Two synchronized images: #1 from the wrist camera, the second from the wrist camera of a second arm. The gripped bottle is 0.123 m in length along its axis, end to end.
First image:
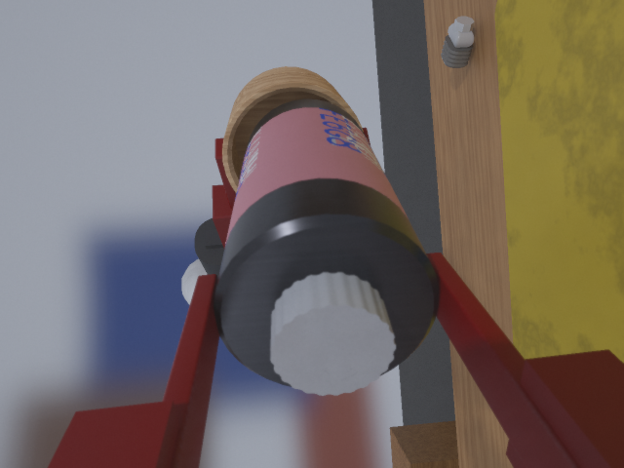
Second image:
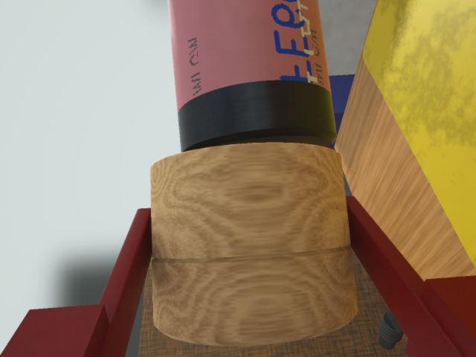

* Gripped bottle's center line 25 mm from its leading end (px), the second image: [251, 91]
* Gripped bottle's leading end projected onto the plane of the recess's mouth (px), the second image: [259, 166]
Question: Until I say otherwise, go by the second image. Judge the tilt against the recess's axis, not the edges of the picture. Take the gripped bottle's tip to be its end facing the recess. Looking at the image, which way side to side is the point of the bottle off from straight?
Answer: Right
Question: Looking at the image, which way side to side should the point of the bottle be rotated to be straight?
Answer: Left
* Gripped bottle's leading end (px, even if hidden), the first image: [307, 160]
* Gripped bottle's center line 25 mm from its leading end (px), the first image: [310, 181]
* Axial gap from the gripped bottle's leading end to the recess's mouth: 4 mm
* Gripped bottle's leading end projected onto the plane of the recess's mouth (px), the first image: [306, 157]
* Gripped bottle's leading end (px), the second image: [259, 154]
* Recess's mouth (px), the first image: [295, 157]
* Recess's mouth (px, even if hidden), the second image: [245, 167]
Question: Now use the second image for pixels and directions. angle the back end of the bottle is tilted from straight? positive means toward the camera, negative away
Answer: +2°
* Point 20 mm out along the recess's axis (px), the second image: [242, 116]
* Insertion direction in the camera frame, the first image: [-0.11, -0.48, 0.87]
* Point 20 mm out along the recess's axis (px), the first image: [298, 171]
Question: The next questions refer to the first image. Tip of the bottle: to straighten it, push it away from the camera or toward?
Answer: Away
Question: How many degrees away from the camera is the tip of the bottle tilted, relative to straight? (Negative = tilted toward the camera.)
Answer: -2°
